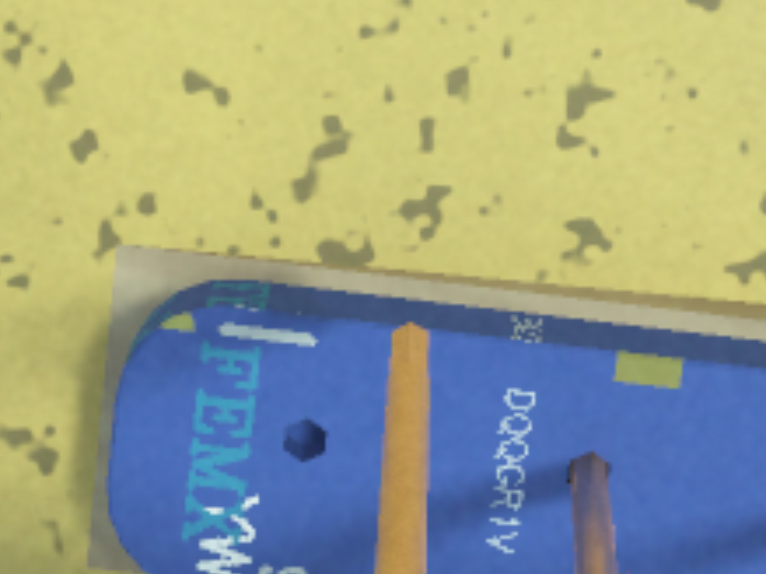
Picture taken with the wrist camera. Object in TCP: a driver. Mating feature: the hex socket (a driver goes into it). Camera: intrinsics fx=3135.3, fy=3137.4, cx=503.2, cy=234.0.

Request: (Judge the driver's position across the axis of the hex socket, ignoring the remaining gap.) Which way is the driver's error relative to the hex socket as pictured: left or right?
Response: Right
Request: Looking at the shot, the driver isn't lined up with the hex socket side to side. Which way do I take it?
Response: Left
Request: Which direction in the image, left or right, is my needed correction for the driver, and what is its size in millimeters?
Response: Left, 7 mm
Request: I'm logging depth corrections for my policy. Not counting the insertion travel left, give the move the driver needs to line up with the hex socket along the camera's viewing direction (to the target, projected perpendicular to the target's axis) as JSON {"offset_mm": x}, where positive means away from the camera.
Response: {"offset_mm": 14}
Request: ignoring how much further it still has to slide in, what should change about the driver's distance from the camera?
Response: make it farther
